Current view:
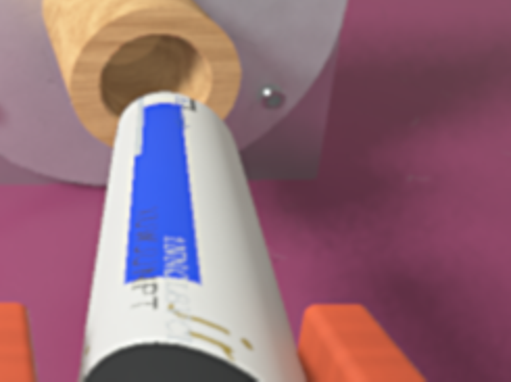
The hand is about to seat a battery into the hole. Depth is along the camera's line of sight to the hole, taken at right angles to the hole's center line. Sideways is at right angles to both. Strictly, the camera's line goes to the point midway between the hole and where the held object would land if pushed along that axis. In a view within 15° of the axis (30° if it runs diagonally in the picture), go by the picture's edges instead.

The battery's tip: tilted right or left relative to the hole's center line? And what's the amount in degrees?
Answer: 11° right
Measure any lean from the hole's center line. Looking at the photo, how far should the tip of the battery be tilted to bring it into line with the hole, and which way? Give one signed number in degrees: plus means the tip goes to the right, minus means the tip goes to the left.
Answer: -11°
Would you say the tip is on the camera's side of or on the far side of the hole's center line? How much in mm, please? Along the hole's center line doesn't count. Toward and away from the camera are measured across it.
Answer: 1 mm to the far side
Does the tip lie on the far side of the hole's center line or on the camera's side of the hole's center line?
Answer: far side
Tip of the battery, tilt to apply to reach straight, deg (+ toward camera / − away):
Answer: 23°
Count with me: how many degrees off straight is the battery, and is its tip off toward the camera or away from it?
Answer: 23 degrees, away from the camera.
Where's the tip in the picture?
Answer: (174, 147)
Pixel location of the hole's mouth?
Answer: (154, 83)
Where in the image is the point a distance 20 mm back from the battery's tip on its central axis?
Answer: (179, 220)
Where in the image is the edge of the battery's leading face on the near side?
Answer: (148, 94)
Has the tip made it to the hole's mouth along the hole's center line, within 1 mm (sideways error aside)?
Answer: no
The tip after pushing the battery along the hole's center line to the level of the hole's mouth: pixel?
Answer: (144, 94)
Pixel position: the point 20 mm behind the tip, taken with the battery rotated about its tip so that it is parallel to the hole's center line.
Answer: (238, 262)
